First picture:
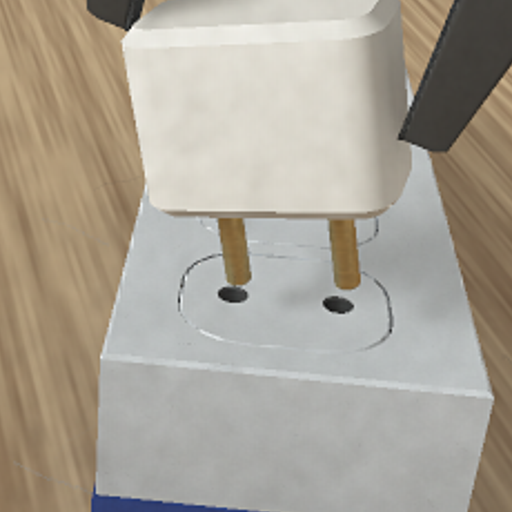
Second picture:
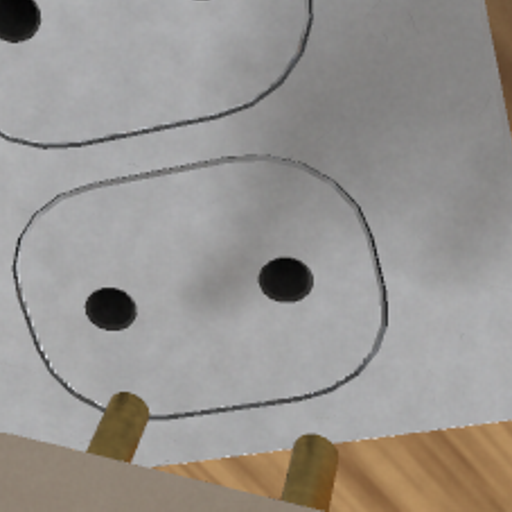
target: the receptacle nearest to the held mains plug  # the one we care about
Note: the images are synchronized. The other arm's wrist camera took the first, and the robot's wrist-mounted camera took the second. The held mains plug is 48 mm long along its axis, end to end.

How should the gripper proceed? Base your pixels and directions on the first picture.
Tilt the held mains plug's rear end 12.5 deg right and 2.2 deg closer to the camera, pivoting on its tip. Twist it 14.6 deg counterclockwise, as seen from its rear end. Shift the held mains plug 1 mm left and 9 mm farther from the camera. Then slide it straight in.
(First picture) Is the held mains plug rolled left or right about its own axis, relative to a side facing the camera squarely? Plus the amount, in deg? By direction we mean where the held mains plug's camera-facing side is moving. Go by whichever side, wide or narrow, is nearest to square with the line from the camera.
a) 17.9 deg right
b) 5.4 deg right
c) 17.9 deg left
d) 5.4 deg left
c
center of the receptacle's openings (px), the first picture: (285, 299)
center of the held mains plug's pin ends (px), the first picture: (292, 283)
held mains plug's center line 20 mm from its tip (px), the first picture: (279, 175)
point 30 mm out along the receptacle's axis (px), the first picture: (304, 149)
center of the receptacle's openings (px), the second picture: (196, 295)
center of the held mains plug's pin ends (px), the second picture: (221, 426)
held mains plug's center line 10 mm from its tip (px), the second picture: (196, 500)
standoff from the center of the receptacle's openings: 9 mm
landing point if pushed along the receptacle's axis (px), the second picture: (221, 365)
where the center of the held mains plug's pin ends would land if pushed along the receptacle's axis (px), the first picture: (287, 328)
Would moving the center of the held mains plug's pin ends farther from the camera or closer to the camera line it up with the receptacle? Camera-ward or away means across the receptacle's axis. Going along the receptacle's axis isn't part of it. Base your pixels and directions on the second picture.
closer
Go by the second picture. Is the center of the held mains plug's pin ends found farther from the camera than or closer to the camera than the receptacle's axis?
farther
